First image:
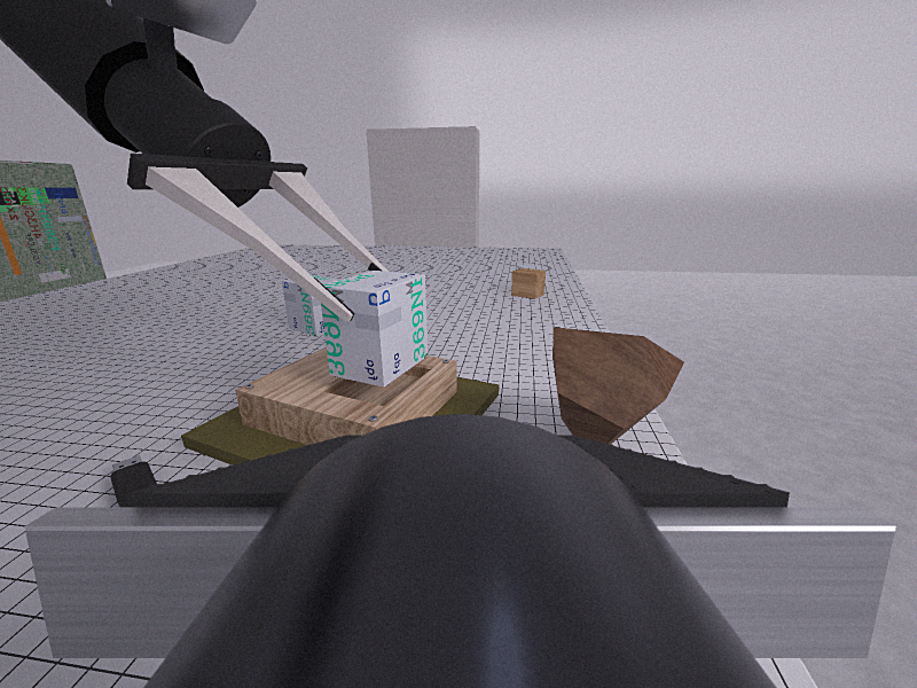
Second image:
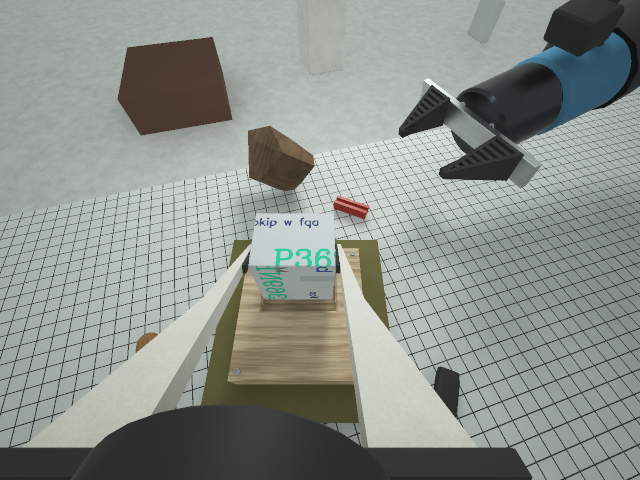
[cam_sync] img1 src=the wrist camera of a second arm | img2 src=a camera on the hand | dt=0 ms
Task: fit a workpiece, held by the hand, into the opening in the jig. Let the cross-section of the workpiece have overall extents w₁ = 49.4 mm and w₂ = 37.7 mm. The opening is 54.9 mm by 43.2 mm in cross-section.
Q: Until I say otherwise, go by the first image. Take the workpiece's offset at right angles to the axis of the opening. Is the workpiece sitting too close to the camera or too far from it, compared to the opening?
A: Too close
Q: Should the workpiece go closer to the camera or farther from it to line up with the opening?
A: Farther
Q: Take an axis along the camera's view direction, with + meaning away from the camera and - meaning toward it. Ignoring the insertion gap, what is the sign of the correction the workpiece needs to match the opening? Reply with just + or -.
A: +
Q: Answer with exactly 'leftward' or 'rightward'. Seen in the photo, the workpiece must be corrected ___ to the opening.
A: leftward
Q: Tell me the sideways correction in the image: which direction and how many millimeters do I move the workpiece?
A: Left, 1.9 mm
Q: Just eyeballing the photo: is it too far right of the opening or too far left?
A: It's too far right.
